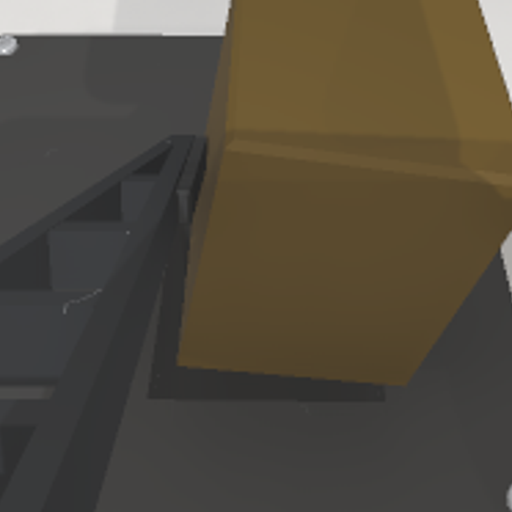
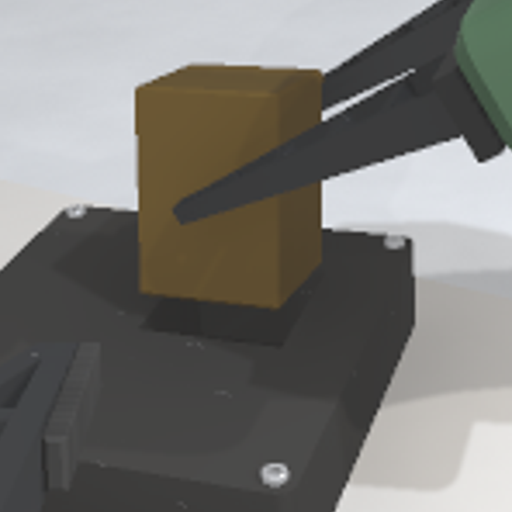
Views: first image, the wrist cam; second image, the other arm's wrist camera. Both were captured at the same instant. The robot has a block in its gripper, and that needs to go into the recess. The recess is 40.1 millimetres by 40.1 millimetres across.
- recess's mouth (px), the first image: (268, 292)
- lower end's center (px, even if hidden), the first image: (291, 275)
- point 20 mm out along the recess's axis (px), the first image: (267, 229)
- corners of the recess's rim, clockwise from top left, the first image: (175, 203), (367, 205), (385, 402), (146, 399)
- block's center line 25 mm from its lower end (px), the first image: (321, 193)
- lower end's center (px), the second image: (234, 280)
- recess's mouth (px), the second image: (234, 299)
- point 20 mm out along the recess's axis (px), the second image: (228, 234)
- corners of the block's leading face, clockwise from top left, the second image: (145, 294), (196, 254), (317, 266), (276, 309)
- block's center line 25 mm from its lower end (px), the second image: (233, 192)
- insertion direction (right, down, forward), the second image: [0.08, 0.90, 0.43]
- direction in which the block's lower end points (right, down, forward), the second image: [0.01, 0.97, 0.26]
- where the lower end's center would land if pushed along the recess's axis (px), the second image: (235, 291)
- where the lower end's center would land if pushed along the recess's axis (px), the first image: (290, 285)
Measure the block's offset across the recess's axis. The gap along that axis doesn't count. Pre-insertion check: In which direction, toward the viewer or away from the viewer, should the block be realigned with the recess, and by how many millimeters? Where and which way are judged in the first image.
Toward the viewer, 1 mm
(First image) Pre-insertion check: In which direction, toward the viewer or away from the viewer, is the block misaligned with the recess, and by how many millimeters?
Away from the viewer, 1 mm
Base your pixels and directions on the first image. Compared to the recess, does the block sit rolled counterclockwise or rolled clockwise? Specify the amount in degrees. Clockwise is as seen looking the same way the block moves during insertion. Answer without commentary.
1° counterclockwise
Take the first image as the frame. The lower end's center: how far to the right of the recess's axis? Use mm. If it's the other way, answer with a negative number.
4
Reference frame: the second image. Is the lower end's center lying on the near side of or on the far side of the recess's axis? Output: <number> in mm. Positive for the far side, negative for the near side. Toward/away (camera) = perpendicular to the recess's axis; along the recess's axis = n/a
4
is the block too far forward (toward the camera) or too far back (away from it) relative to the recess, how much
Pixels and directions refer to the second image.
too far back, 4 mm
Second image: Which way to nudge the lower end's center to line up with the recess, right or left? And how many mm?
0 mm
